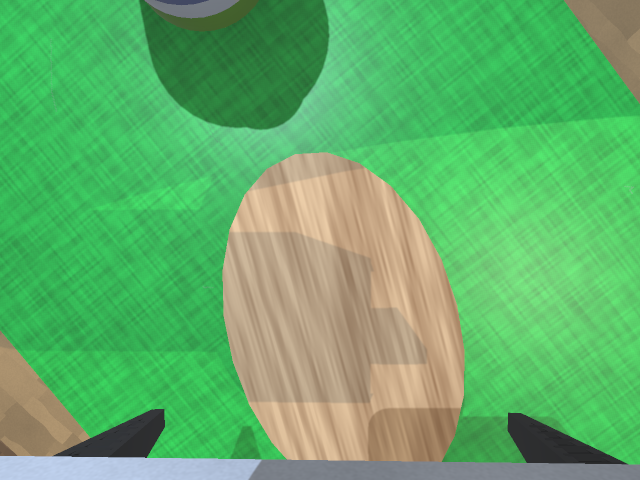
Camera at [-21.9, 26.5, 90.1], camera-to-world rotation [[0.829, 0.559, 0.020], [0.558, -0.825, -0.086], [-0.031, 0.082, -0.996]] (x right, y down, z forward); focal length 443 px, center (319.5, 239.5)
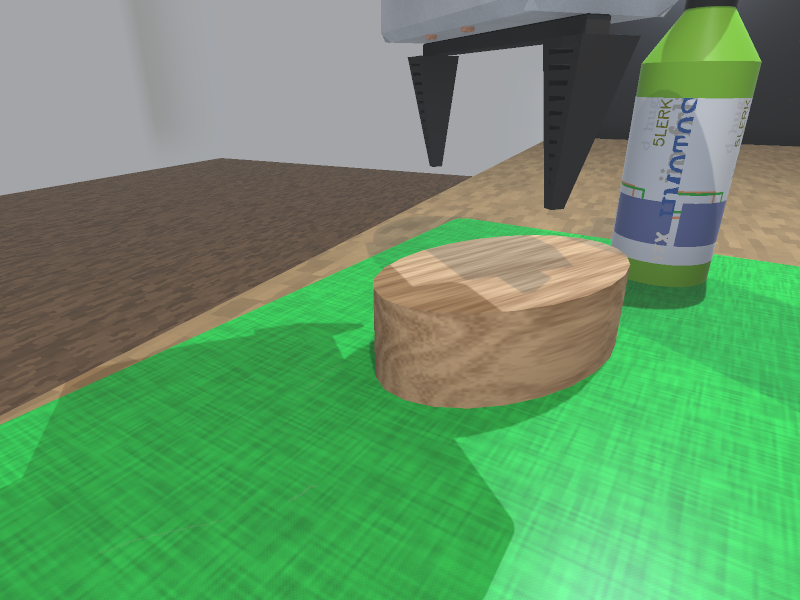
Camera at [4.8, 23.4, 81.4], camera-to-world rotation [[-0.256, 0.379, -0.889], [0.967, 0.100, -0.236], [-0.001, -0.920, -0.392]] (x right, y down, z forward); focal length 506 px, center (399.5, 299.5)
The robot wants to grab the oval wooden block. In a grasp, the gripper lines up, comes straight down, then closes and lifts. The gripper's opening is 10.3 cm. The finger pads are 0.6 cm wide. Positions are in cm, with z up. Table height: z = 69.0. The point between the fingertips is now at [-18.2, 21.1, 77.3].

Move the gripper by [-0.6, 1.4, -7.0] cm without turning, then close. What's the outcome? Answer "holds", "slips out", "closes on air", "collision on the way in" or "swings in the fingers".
holds
